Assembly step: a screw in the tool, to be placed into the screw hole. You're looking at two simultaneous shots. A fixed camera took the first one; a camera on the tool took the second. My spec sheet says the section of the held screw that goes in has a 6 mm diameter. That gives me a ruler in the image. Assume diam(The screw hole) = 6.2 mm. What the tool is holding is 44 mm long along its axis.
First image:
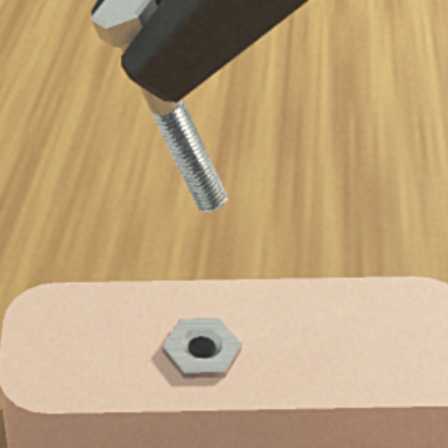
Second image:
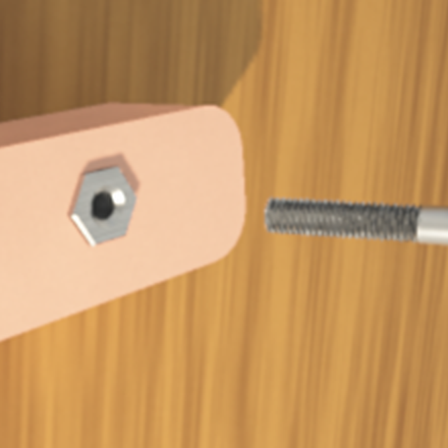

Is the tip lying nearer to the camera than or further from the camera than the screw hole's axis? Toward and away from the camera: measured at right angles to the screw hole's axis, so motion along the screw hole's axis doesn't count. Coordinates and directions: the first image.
Nearer

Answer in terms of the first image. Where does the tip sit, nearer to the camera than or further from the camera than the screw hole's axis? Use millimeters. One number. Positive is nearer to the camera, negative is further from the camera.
3.8

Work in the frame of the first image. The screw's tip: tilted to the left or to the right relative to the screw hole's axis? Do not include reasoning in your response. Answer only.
Right

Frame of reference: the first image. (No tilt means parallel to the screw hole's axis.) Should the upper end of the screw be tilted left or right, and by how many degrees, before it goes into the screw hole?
Right, 22 degrees
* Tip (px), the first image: (212, 201)
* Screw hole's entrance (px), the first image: (202, 343)
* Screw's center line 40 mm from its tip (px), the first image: (129, 25)
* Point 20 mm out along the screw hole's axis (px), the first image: (206, 276)
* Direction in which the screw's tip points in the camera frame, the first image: [0.38, 0.74, 0.56]
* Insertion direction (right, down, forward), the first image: [0.00, 0.79, 0.62]
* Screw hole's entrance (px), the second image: (107, 206)
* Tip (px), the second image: (269, 214)
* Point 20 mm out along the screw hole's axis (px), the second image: (174, 219)
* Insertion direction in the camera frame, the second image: [-0.64, -0.16, 0.76]
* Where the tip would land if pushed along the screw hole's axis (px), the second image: (105, 188)
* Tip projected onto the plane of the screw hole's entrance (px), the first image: (203, 357)

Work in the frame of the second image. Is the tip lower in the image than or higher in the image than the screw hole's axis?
Higher

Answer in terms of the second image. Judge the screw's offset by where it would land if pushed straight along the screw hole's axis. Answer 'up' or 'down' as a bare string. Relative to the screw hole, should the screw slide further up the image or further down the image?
down
